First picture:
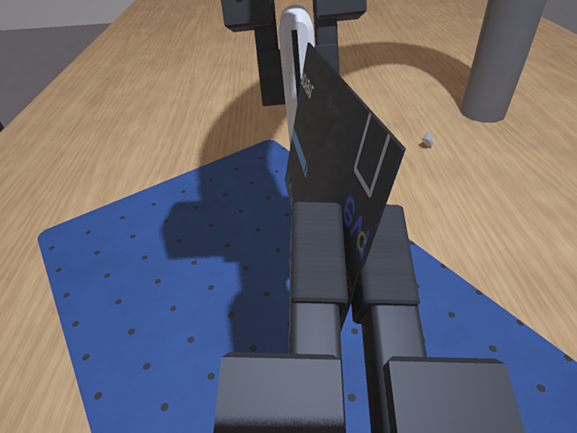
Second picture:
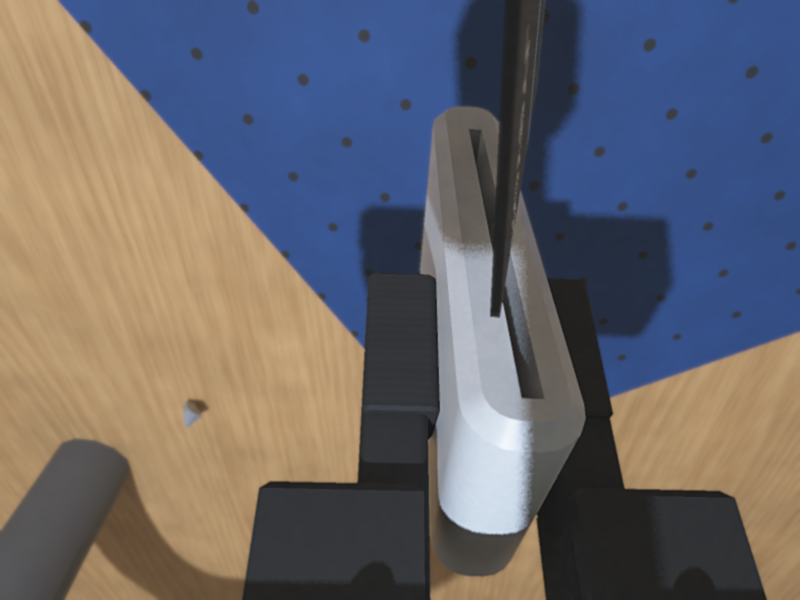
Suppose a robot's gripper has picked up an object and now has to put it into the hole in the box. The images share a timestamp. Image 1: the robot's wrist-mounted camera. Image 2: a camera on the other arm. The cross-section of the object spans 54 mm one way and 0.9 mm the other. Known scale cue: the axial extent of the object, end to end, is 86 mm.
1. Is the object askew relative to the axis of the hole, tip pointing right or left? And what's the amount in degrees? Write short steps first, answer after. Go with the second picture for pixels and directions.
Tip at [520, 167]
10 mm back along its center line: [527, 87]
If it were straight, that would be at [538, 87]
The difference has a component of 11.5 px left
At about 9.03 px/mm, that's 11.5 / 9.03 = 1.3 mm
Its tail end leans asin(1.3 / 10) = 7° that way, so its tip points right
So: Right, 7°

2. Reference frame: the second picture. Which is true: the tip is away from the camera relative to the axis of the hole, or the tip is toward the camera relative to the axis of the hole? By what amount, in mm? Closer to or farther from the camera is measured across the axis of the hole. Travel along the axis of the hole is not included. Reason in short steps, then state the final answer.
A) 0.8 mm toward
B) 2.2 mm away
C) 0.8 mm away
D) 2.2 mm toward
The second picture: tip at [520, 167], hole at [495, 225]
The first picture: tip at [295, 118], hole at [300, 106]
Let g be the gap along the axis, d the offset away from the second picture's camera, and s the offset to the right in the second picture
s ≈ 1.5 mm
In the second picture it looks 7.7 mm out along the axis: 0.82 g + 0.58 d - 0.01 s = 7.7
In the first picture it looks 4.1 mm out along the axis: 0.31 g + 0.92 d - 0.24 s = 4.1
Solving: g = 7.9 mm, d = 2.2 mm
So: B

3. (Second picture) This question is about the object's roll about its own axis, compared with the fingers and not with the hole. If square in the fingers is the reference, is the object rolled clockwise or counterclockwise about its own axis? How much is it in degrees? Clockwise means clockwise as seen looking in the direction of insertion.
Clockwise, 7°

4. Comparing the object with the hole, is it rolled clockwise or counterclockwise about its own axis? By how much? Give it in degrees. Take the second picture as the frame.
Clockwise, 14°
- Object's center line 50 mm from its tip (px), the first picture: [321, 184]
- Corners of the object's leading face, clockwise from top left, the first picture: [306, 46], [309, 46], [287, 177], [284, 177]
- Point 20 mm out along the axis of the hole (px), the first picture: [301, 125]
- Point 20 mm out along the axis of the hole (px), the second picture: [527, 73]
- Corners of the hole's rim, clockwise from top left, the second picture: [468, 129], [481, 129], [544, 397], [521, 397]
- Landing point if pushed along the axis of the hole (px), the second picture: [508, 218]
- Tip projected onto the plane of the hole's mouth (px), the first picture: [295, 111]
